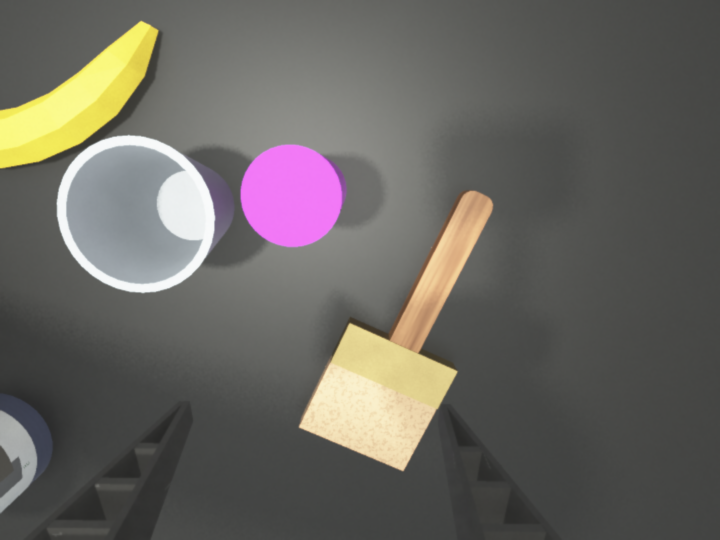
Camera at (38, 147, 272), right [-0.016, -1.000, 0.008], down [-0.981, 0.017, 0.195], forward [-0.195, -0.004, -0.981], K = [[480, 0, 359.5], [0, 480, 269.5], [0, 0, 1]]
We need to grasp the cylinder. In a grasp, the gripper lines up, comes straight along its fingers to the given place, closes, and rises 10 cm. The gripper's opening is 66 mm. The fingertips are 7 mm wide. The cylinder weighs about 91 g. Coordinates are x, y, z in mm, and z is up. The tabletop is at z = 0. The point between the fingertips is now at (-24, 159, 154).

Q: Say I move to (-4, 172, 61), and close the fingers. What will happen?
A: The fingers miss it, and close on air.

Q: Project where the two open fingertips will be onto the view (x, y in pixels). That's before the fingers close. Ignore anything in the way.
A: (228, 269) and (375, 271)

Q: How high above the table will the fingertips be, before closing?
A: 61 mm
